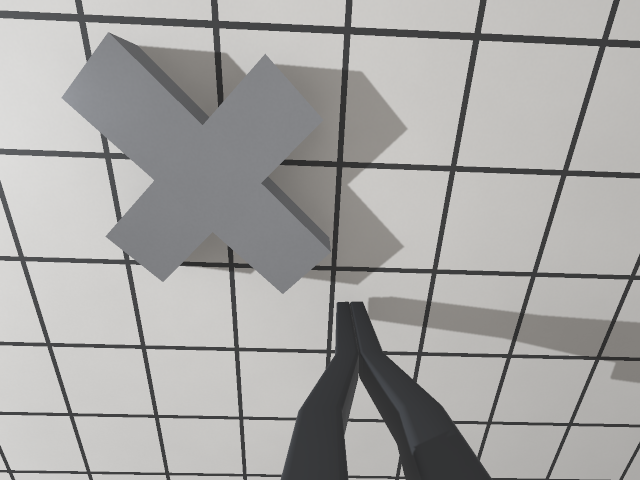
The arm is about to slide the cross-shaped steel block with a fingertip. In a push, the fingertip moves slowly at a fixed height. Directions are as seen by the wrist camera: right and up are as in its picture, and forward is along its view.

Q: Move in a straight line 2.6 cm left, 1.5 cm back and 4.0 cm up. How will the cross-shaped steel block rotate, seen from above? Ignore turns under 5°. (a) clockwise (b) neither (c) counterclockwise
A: c

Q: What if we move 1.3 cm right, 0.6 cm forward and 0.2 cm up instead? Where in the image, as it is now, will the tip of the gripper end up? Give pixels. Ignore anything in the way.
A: (382, 305)

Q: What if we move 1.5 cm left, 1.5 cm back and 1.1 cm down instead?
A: (307, 359)
